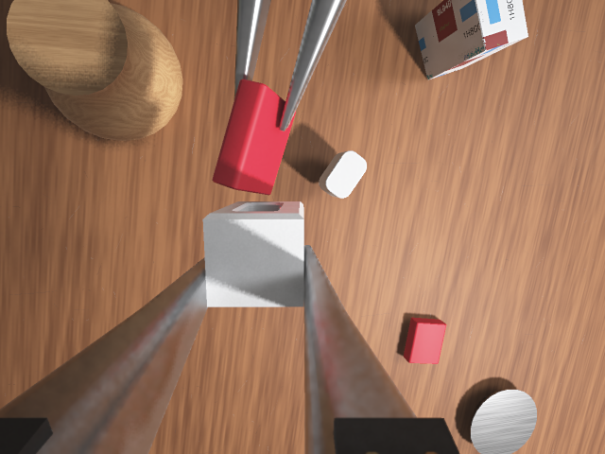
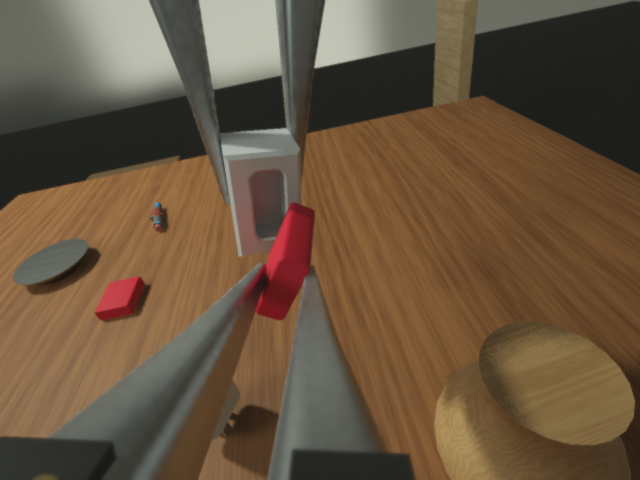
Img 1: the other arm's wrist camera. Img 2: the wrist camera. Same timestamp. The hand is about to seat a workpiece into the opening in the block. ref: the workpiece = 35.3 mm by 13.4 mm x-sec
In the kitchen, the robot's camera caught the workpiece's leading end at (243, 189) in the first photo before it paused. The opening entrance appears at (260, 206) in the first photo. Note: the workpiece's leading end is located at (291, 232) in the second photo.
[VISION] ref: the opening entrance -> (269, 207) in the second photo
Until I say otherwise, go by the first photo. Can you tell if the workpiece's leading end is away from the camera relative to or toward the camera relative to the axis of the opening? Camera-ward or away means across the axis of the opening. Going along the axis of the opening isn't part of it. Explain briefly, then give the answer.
The first photo: leading end at (243, 189), opening at (260, 206)
The second photo: leading end at (291, 232), opening at (269, 207)
Let g be the gap along the axis, d the offset away from the first photo's camera, and s the offset to the right in the first photo
s ≈ -7.5 mm
In the first photo it looks 8.2 mm out along the axis: 1.0 g + 0.09 d = 8.2
In the second photo it looks 15.6 mm out along the axis: 0.5 g + 0.87 d - 0.05 s = 15.6
Solving: g = 7.0 mm, d = 13.5 mm
=> away

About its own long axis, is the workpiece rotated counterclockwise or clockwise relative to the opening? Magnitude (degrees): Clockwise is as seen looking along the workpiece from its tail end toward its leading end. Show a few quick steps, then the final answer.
Across its leading end, its midline runs from (233, 185) to (254, 192)
Matched to the opening, that would run from (231, 185) to (255, 193)
So it's rolled about 22° clockwise
=> clockwise, 22°

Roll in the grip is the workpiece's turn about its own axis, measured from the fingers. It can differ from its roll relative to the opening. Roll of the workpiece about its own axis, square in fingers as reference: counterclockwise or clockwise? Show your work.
Across its leading end, its midline runs from (233, 185) to (254, 192)
Square in the fingers, that would run from (231, 185) to (255, 193)
So it's rolled about 22° clockwise
=> clockwise

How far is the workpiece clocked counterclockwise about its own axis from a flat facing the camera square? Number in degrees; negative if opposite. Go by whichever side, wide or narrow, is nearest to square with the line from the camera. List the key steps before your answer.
Across its leading end, its midline runs from (233, 185) to (254, 192)
Square to the camera, that would run from (231, 185) to (255, 192)
So it's rolled about 31° clockwise
=> -31

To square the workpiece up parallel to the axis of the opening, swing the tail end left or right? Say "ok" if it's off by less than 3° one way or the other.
left

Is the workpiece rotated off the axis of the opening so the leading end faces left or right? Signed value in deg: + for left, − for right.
18
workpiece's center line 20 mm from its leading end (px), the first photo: (255, 147)
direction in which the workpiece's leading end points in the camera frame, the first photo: [-0.31, 0.94, 0.13]
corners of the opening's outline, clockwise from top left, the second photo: (249, 173), (283, 170), (287, 236), (257, 240)
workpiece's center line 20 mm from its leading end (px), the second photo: (287, 256)
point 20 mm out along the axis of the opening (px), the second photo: (276, 228)
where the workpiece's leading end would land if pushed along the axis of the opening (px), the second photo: (289, 225)
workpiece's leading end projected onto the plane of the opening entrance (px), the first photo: (244, 203)
